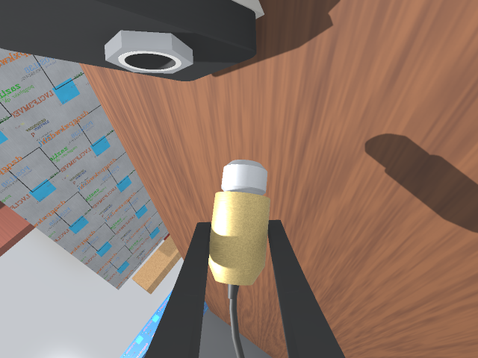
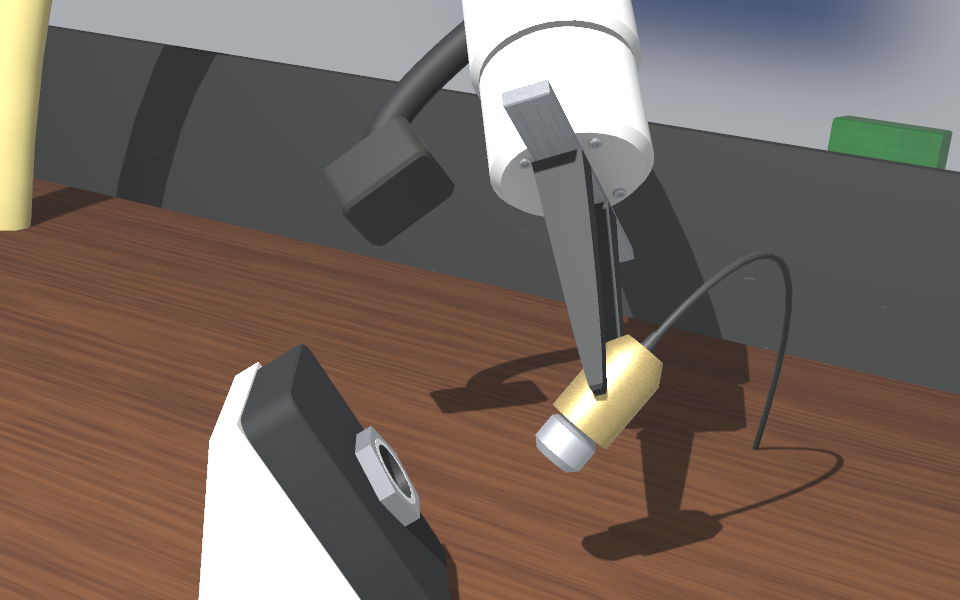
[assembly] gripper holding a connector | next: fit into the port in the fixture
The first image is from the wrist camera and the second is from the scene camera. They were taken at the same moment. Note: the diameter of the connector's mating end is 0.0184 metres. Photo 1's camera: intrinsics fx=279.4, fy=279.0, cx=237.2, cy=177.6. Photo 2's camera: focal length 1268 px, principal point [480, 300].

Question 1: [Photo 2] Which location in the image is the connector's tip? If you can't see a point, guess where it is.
[551, 459]
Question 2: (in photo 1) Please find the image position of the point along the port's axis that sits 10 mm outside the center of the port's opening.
[152, 88]
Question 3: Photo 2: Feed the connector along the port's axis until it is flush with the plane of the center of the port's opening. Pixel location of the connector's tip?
[445, 522]
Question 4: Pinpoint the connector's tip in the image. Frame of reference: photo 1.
[246, 164]
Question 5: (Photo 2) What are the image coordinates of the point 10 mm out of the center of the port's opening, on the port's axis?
[423, 454]
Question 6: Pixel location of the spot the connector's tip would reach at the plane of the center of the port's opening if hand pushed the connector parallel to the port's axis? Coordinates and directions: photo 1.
[243, 64]
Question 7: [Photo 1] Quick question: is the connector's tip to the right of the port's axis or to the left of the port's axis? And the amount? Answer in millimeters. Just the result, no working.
right, 36.3 mm
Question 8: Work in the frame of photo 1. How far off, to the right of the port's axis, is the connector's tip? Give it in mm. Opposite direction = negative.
36.3
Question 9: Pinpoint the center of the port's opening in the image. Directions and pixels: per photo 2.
[395, 471]
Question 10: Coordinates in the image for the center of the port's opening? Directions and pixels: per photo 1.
[150, 62]
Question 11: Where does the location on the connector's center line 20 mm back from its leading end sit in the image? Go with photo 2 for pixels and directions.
[591, 412]
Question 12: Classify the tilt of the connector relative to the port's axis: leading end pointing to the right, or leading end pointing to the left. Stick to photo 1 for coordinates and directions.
right
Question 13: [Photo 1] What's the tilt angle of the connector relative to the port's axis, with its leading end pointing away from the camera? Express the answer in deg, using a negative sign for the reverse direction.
16
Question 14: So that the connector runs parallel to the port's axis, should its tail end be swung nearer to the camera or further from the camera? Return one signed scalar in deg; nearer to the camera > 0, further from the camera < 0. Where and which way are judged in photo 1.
-16
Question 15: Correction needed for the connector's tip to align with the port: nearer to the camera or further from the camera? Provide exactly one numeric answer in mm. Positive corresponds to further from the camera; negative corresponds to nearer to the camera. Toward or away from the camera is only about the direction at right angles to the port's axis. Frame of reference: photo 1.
-1.9
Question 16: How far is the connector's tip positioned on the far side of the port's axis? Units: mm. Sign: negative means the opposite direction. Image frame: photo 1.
1.9
